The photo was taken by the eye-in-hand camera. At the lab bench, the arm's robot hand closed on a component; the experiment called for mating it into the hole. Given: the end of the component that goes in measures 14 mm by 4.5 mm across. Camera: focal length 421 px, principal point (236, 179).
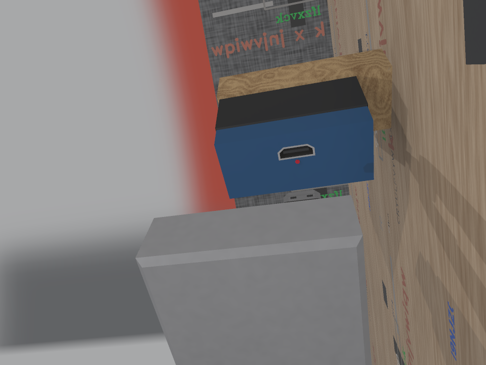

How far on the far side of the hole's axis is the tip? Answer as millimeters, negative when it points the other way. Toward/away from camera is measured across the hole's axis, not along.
1.0
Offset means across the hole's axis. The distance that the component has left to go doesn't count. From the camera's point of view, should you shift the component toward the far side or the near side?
The near side
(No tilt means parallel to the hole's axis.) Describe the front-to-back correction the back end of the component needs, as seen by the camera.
Leaning away from the camera
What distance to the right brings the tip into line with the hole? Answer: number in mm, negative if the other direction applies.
-0.1
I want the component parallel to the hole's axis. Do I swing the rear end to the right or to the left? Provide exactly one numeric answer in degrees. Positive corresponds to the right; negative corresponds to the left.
1
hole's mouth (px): (296, 151)
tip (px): (301, 196)
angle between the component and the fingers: 0 deg
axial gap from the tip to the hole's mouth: 28.4 mm
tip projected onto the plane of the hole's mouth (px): (296, 153)
